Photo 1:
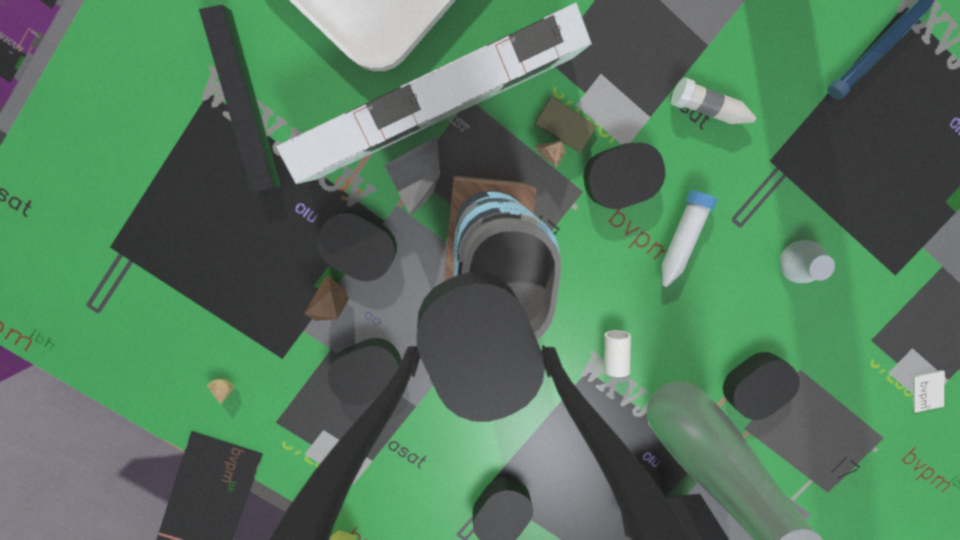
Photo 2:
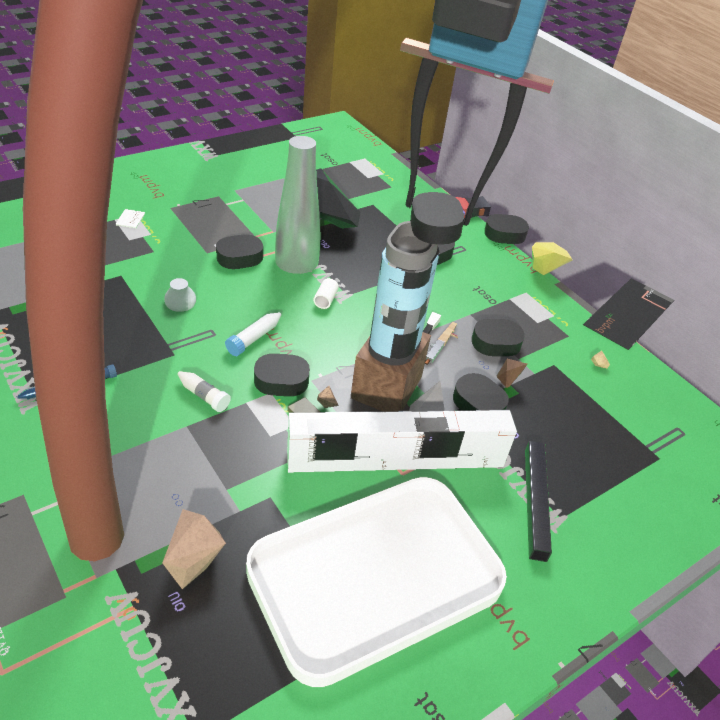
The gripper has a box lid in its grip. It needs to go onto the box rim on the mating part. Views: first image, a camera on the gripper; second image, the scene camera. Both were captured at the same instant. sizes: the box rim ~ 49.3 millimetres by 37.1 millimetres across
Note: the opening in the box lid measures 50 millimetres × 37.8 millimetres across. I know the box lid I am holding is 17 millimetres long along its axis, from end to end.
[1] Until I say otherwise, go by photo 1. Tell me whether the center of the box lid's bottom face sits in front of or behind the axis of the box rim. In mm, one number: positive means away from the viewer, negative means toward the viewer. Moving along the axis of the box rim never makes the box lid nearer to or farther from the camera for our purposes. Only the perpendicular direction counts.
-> 16
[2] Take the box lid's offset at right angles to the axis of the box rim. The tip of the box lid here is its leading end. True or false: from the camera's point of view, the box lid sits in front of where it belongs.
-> False
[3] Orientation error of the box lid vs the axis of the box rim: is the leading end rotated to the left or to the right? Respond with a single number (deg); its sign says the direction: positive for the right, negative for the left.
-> -3
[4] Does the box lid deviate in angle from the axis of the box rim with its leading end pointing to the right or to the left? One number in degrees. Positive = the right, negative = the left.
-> -3
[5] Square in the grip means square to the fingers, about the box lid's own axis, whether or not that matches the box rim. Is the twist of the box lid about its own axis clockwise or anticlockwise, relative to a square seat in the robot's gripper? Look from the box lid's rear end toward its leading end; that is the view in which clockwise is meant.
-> Anticlockwise
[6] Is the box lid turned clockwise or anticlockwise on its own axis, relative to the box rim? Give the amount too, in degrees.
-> Anticlockwise, 28°
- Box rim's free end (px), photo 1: [510, 287]
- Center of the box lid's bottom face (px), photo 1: [477, 337]
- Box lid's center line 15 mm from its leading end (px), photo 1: [481, 353]
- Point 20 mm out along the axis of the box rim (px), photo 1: [516, 302]
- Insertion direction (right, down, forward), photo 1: [-0.05, -0.23, 0.97]
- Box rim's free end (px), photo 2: [413, 237]
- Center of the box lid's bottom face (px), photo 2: [435, 226]
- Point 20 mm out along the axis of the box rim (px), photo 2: [417, 216]
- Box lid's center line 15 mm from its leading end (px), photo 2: [437, 210]
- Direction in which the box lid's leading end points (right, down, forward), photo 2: [-0.05, 0.73, 0.68]
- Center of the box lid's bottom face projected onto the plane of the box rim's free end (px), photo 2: [434, 229]
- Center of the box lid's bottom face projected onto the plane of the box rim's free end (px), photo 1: [476, 334]
